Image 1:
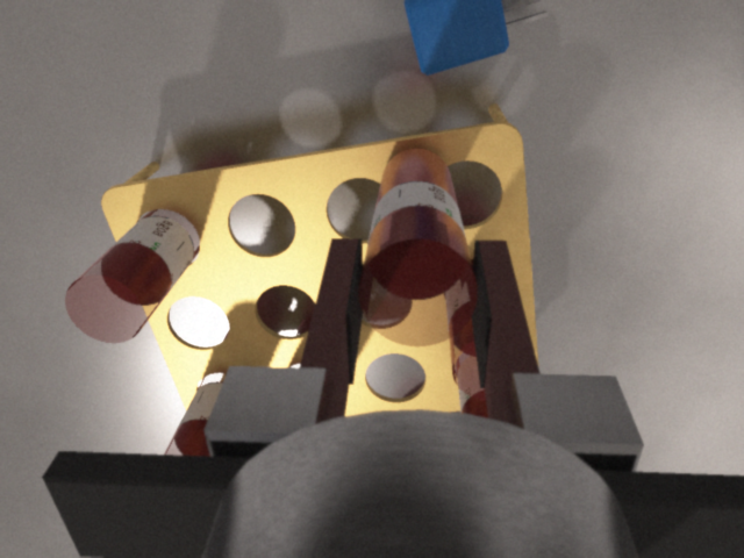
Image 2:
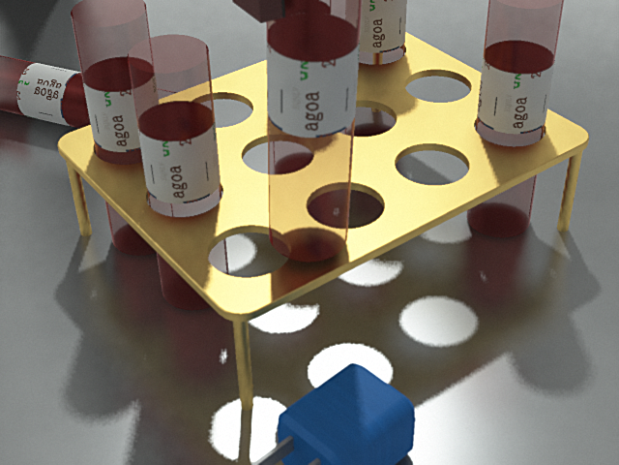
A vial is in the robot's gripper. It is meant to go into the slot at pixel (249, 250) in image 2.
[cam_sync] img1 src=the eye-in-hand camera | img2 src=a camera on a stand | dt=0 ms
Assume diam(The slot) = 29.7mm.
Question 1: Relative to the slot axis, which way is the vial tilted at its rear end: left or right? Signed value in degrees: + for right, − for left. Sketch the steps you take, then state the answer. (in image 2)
Tip at (308, 236)
50 mm back along its center line: (310, 122)
If it were straight, that would be at (305, 115)
The difference has a component of 5.0 px right
At about 3.09 px/mm, that's 5.0 / 3.09 = 1.6 mm
Its rear end leans asin(1.6 / 50) = 2° that way, so its tip points left
So: 2
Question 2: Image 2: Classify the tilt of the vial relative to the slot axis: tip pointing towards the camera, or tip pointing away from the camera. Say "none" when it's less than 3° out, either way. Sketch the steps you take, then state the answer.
If it were straight, the vial would be seen about 51° from end-on
It's seen about 47° from end-on
Its rear end leans 51 - 47 = 4° towards the camera, so its tip points away from the camera
So: Away
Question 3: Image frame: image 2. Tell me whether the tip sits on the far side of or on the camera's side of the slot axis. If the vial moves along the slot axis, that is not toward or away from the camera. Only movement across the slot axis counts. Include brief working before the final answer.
Image 2: tip at (308, 236), slot at (249, 250)
Image 1: tip at (416, 183), slot at (465, 196)
Let g be the gap along the axis, d the offset away from image 2's camera, and s the offset to the right in image 2
s ≈ 21.3 mm
In image 2 it looks 3.5 mm out along the axis: 0.78 g + 0.63 d - 0.02 s = 3.5
In image 1 it looks -18.2 mm across the axis (right is positive): -0.62 d - 0.78 s = -18.2
Solving: g = 3.0 mm, d = 2.6 mm
So: Far side
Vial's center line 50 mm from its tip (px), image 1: (416, 220)
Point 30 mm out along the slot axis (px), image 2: (244, 181)
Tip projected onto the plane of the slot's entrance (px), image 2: (308, 243)
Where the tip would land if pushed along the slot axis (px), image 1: (416, 180)
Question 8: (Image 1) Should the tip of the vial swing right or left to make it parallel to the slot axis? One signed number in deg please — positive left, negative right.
-1
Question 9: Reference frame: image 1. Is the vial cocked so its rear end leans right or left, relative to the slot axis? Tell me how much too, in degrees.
Right, 1°
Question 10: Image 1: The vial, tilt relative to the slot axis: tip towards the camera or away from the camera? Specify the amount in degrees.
Away, 5°
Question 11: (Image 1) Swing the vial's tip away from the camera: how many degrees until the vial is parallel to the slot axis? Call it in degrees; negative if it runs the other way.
-5
